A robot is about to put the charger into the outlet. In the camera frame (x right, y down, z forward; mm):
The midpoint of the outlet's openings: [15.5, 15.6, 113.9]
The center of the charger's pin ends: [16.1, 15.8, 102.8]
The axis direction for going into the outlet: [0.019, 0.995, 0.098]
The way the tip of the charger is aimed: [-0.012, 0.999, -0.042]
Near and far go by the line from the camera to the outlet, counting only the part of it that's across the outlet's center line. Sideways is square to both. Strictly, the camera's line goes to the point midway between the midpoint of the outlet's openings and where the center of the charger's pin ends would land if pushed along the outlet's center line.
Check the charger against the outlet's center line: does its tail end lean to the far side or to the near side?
Far side
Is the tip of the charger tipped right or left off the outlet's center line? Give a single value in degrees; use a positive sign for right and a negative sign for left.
-1
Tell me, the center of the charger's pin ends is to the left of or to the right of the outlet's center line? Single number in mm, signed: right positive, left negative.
2
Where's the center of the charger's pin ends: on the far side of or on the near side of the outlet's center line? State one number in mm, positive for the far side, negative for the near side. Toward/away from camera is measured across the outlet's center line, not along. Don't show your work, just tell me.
-11
